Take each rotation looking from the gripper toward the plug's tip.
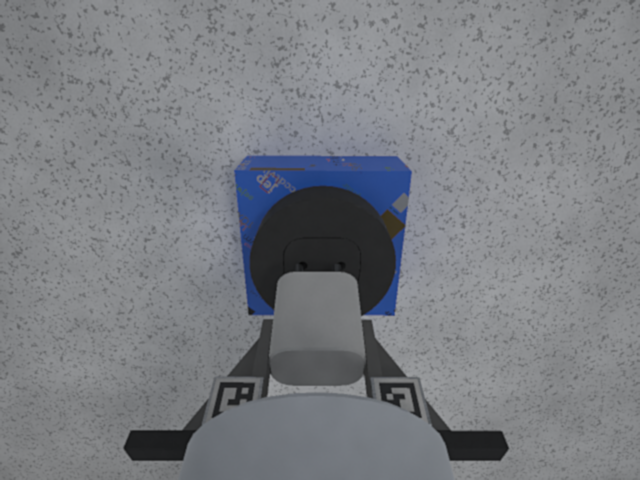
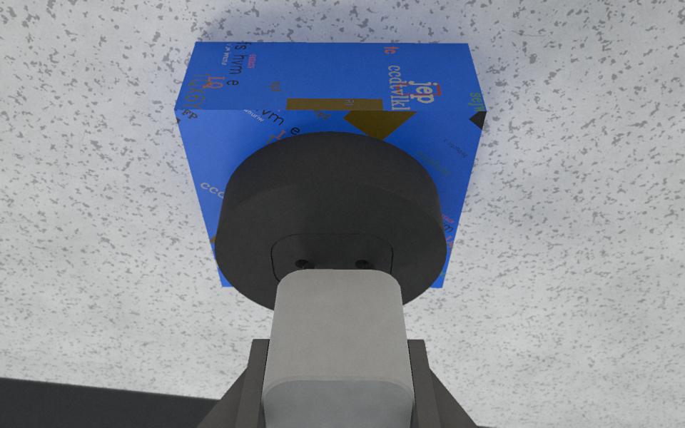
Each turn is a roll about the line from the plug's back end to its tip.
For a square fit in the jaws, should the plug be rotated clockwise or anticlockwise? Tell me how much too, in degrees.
0°

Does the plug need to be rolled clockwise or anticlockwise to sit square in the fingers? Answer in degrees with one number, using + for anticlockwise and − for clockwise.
0
